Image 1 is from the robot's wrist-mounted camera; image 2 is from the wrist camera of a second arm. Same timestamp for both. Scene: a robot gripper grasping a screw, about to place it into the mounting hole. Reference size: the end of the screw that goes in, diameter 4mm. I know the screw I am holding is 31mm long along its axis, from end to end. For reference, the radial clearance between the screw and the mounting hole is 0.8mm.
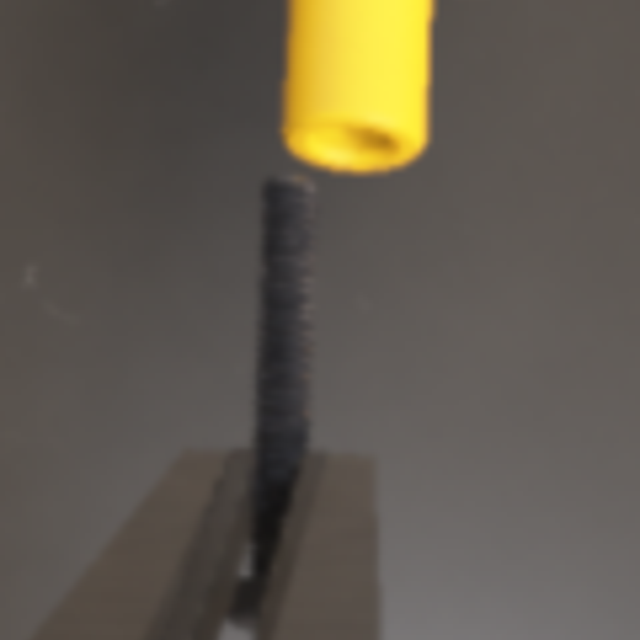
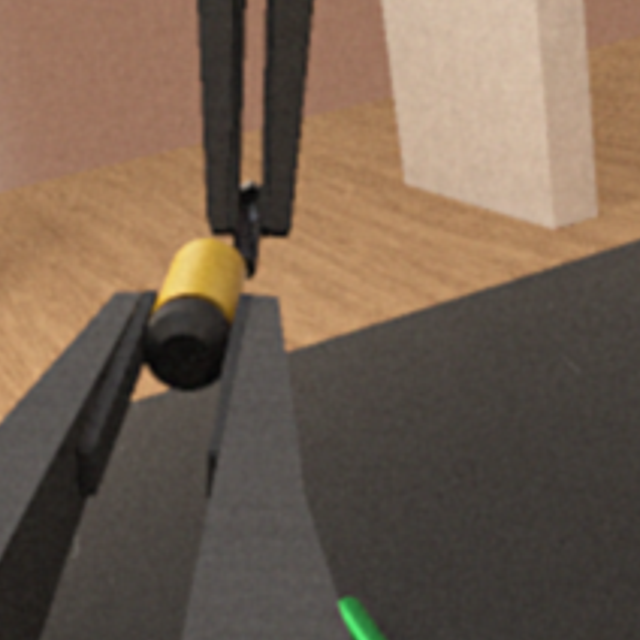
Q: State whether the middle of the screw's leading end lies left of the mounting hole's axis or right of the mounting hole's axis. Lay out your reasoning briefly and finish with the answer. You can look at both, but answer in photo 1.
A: Leading end at (290, 185), mounting hole at (353, 145)
Gap along the axis ≈ 3.0 mm
Pushed straight in, it lands at (292, 144)
Its miss has a component of 60.3 px left
Scale that way ≈ 14.4 px/mm
Offset = 60.3 / 14.4 = 4.2 mm
Final answer: Left
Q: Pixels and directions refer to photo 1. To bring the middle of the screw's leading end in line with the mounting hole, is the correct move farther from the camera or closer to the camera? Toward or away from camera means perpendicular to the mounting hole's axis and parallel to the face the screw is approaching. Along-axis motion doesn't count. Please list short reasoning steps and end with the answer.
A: Photo 1: leading end at (290, 185), mounting hole at (353, 145)
Photo 2: leading end at (243, 268), mounting hole at (209, 273)
Let g be the gap along the axis, d the offset away from photo 1's camera, and s the offset to the right in photo 1
s ≈ -4.2 mm
In photo 1 it looks 3.0 mm out along the axis: 0.92 g + 0.38 d + 0.01 s = 3.0
In photo 2 it looks 1.9 mm out along the axis: 0.34 g - 0.87 d - 0.35 s = 1.9
Solving: g = 3.0 mm, d = 0.7 mm
Final answer: Closer
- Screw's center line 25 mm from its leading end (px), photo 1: (277, 536)
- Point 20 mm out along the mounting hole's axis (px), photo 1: (339, 423)
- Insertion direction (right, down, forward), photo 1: [0.03, -0.97, 0.23]
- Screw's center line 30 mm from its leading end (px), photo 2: (251, 202)
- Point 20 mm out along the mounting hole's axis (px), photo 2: (221, 229)
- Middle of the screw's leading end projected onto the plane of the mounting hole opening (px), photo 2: (241, 275)
